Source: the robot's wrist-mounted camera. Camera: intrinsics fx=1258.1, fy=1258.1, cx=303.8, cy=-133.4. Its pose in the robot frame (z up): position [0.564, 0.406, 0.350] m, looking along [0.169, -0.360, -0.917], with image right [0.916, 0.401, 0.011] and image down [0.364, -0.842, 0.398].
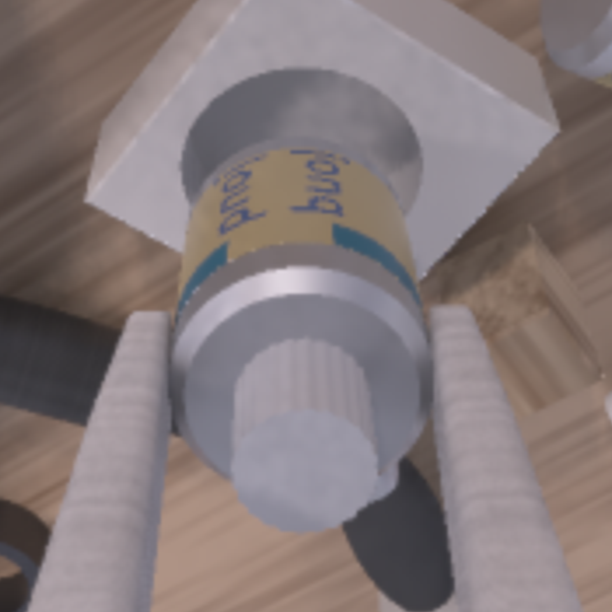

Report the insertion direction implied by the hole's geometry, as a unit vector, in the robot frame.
[0.00, 0.00, -1.00]
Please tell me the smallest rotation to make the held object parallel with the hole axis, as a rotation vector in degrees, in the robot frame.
[9, 3, 0]
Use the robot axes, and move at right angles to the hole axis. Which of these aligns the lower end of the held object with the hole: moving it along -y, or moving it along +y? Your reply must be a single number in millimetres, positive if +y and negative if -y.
3
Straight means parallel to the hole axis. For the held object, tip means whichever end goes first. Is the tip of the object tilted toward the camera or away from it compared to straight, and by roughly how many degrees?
Away from the camera, 9°
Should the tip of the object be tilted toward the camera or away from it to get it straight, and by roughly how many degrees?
Toward the camera, 9°
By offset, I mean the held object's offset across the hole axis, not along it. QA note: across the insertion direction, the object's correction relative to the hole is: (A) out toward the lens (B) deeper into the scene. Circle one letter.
A
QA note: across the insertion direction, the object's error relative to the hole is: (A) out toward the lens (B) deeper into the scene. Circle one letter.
B
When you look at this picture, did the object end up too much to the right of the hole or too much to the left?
left
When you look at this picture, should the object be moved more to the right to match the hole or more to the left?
right
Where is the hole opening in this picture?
(301, 170)
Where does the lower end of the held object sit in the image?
(296, 229)
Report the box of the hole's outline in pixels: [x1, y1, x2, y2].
[181, 67, 422, 266]
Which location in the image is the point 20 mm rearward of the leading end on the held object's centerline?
(299, 312)
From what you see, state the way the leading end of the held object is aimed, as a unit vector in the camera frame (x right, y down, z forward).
[-0.02, -0.25, 0.97]
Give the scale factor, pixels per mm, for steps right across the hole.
6.7
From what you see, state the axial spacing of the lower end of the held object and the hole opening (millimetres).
10 mm
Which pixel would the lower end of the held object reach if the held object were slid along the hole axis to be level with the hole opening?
(295, 184)
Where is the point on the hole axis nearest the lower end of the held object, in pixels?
(302, 215)
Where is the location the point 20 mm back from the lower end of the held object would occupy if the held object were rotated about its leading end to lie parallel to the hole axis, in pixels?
(297, 333)
